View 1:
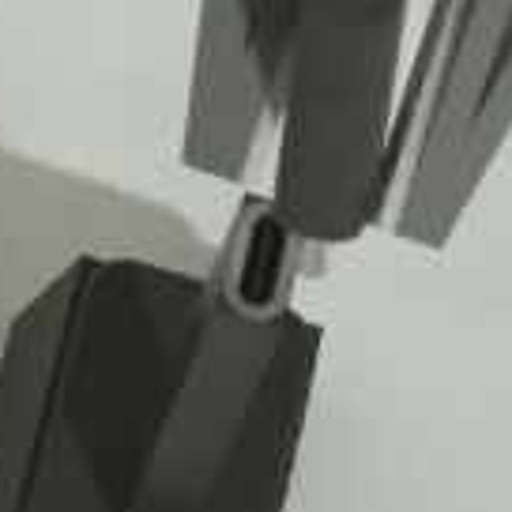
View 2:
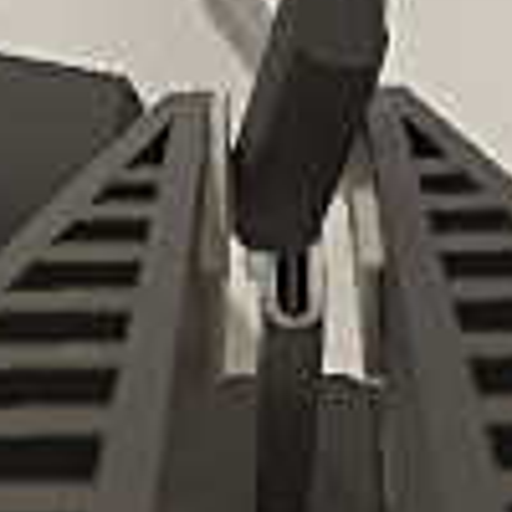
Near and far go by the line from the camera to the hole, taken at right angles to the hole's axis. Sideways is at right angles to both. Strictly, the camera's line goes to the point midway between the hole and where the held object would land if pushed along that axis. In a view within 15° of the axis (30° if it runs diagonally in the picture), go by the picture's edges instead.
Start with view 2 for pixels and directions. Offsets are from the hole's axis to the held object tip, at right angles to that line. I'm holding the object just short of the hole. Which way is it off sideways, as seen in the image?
Left.
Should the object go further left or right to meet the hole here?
right
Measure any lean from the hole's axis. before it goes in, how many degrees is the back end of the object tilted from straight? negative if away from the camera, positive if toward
+2.4°
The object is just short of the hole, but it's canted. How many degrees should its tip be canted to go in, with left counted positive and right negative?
-8.9°
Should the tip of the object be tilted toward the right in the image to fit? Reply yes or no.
yes
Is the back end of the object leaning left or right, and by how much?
Right, 8.9°
